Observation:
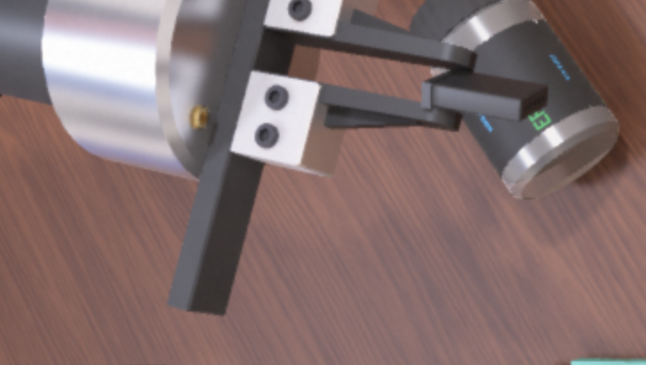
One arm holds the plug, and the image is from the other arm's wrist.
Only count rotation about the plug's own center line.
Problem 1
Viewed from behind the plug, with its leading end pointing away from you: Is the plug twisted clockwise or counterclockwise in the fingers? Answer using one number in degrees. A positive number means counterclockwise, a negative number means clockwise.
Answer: -26
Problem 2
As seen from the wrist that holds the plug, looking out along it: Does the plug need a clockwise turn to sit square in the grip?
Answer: no
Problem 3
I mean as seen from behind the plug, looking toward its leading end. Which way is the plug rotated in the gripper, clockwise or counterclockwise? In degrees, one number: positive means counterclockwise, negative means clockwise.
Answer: -26
